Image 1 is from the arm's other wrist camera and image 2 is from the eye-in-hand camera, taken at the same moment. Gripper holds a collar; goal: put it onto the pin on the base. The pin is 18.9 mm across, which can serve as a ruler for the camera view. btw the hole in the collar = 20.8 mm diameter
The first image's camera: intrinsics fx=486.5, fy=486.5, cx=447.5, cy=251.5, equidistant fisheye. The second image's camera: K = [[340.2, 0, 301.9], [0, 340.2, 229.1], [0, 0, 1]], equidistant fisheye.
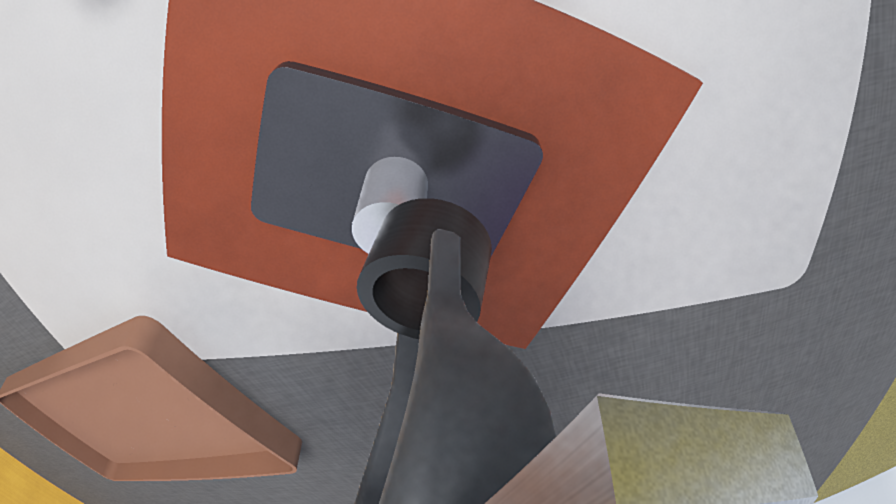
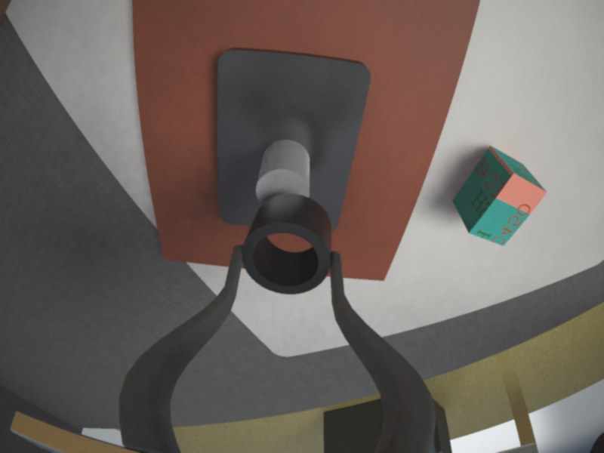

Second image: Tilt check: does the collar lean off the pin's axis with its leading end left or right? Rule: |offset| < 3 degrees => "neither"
Right
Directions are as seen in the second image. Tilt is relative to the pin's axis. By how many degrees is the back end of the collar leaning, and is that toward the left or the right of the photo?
5°, toward the left.
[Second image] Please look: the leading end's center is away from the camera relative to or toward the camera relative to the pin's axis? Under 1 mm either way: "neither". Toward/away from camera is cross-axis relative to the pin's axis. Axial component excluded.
Away
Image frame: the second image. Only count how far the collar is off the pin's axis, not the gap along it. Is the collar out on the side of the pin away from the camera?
Yes
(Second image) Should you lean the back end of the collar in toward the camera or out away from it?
away
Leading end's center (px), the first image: (435, 243)
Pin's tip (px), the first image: (387, 232)
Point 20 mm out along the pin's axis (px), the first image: (378, 286)
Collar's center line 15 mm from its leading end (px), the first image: (421, 286)
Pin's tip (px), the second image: (282, 192)
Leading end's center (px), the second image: (292, 228)
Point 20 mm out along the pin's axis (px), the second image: (278, 229)
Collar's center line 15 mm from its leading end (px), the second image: (287, 252)
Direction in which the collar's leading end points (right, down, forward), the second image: [0.09, -0.52, 0.85]
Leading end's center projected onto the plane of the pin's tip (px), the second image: (293, 219)
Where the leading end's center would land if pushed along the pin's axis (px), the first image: (436, 230)
